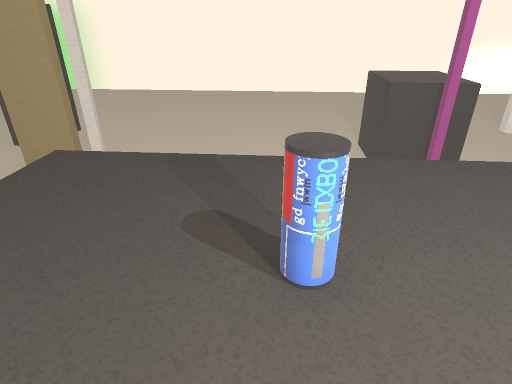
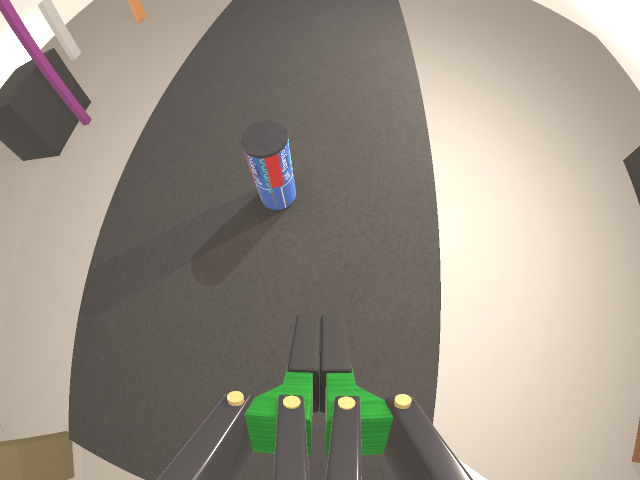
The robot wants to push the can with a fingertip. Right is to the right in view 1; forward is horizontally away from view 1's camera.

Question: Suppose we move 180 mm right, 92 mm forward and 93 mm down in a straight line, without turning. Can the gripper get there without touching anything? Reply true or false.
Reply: true
